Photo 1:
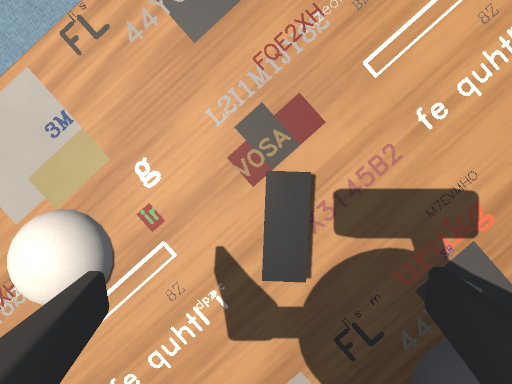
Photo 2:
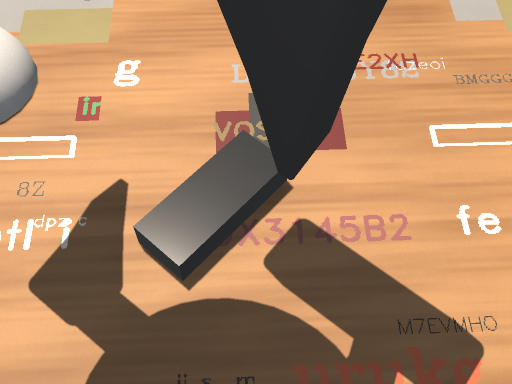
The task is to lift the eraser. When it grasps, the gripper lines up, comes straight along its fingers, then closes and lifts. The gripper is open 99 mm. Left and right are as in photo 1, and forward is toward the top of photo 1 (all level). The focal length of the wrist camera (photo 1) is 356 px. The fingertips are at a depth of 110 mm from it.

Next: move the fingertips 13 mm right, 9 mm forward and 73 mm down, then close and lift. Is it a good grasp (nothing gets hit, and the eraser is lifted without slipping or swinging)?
Yes.

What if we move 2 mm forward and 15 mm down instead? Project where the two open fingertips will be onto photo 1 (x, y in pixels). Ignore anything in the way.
(124, 271) and (406, 268)
